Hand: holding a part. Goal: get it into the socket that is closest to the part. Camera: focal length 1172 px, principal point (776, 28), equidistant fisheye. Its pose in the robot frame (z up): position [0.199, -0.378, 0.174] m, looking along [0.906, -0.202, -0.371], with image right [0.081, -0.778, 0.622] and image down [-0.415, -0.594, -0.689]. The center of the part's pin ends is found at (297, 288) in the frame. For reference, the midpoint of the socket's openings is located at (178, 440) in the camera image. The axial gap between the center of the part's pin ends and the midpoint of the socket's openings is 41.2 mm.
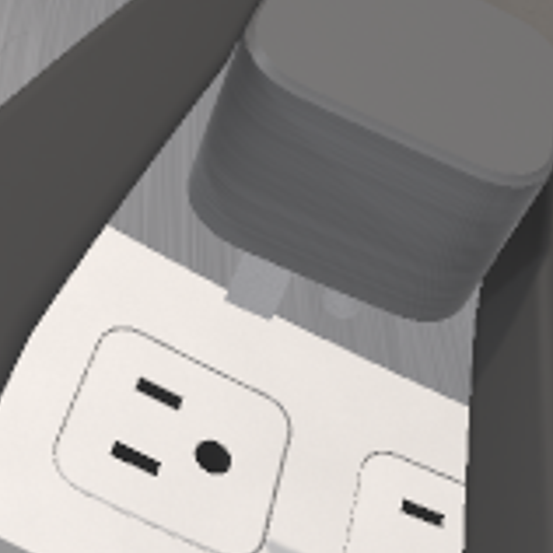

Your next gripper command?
Swing the part's upper end 5.7 deg right, pivoting on its tip. Move the part 2 mm left and 2 mm towards the camera. Then slide it straight in.
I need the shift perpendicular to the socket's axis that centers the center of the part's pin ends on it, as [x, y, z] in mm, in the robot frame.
[-2.2, 2.4, 0.0]
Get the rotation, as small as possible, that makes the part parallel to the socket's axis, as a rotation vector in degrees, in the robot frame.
[6, 2, 0]
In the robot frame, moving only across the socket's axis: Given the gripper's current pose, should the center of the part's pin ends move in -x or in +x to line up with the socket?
-x
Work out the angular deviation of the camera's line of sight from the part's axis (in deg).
42.0 deg
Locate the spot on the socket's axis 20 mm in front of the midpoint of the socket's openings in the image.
(219, 373)
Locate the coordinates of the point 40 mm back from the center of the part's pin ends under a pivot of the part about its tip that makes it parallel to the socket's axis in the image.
(444, 78)
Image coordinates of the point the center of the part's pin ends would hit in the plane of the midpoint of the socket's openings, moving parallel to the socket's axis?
(197, 440)
